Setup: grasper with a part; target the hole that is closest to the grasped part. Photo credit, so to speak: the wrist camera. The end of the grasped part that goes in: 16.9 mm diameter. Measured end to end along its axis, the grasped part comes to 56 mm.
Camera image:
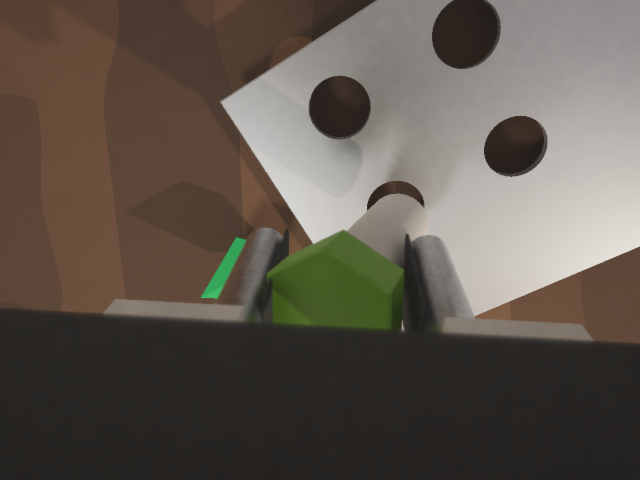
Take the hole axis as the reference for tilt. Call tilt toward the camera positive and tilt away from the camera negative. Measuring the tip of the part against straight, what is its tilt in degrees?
-9°
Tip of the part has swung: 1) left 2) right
2
